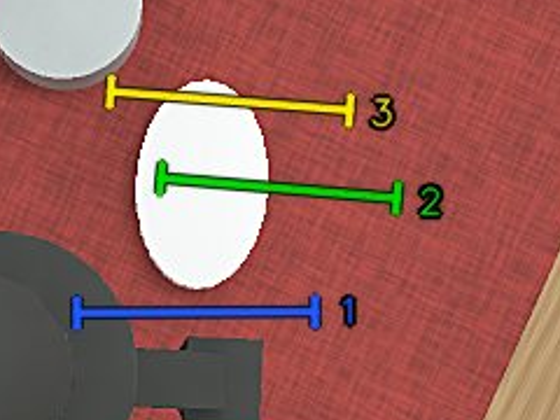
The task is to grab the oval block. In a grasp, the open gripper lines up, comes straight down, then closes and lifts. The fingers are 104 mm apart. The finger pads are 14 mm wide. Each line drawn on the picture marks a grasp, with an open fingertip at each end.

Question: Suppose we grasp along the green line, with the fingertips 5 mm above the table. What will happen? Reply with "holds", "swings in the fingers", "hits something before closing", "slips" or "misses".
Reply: hits something before closing
